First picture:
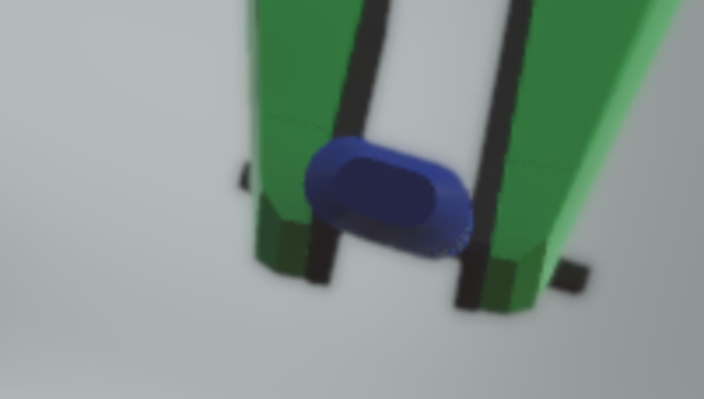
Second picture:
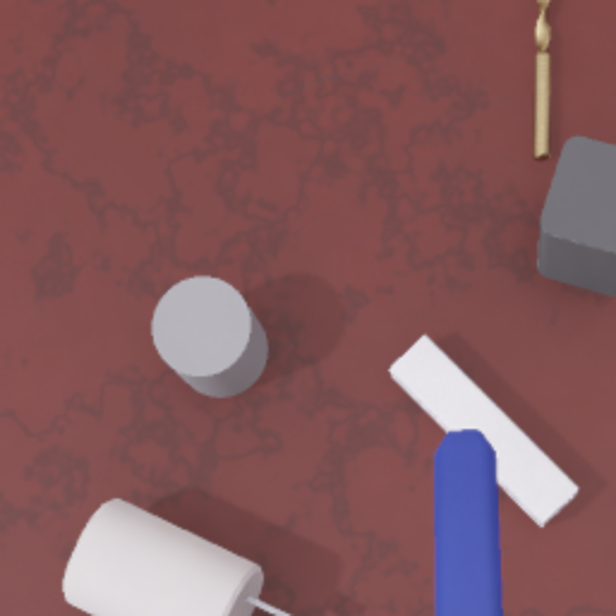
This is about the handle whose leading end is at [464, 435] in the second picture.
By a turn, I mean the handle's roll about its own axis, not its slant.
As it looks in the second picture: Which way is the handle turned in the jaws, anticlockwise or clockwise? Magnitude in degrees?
anticlockwise, 7°

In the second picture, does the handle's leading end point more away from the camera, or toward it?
away

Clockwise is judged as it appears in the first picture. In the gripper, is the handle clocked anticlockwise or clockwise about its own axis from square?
clockwise

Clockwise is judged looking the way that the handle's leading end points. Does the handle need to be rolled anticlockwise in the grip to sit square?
no

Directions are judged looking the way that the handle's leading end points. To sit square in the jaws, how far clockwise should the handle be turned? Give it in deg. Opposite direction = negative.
7
